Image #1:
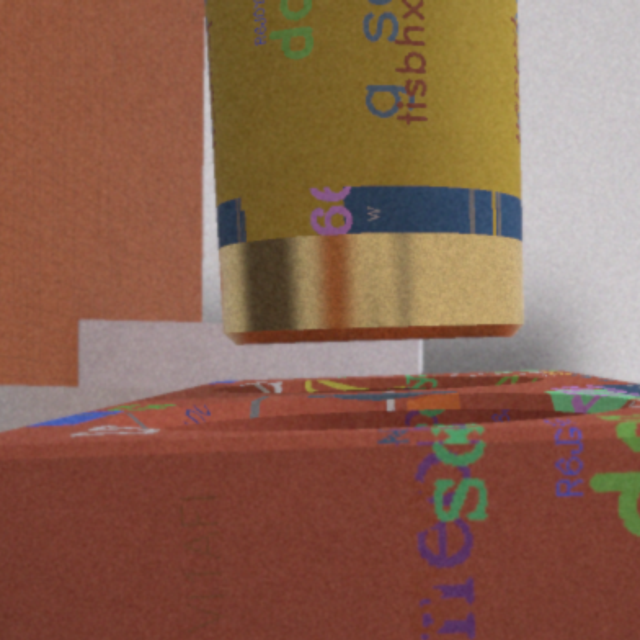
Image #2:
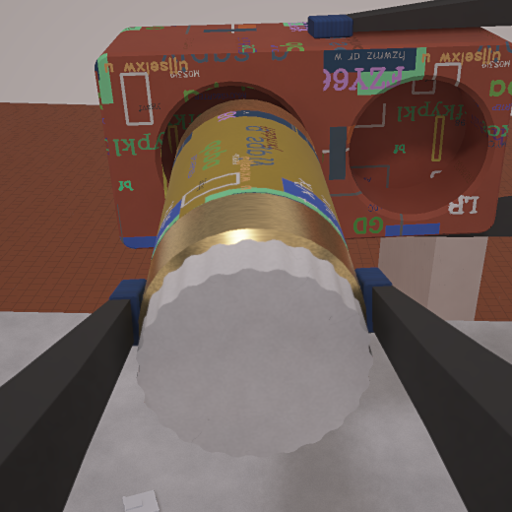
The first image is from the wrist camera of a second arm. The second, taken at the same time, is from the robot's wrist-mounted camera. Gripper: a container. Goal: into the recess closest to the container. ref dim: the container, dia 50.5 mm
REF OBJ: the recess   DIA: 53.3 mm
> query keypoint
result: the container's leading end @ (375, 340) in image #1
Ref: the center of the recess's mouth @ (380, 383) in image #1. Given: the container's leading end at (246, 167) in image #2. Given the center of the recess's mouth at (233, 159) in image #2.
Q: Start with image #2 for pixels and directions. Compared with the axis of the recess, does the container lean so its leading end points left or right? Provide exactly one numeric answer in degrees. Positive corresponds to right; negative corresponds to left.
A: 0
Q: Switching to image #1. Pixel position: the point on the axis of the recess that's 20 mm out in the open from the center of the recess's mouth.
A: (375, 267)
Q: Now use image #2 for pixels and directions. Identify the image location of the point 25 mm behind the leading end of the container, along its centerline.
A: (247, 195)
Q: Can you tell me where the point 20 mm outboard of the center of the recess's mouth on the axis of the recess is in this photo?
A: (233, 179)
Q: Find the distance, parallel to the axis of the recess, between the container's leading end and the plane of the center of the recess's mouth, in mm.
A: 7.4 mm
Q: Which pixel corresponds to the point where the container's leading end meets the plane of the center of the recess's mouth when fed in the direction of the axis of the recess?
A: (246, 160)
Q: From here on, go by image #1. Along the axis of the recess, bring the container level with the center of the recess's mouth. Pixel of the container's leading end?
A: (377, 384)
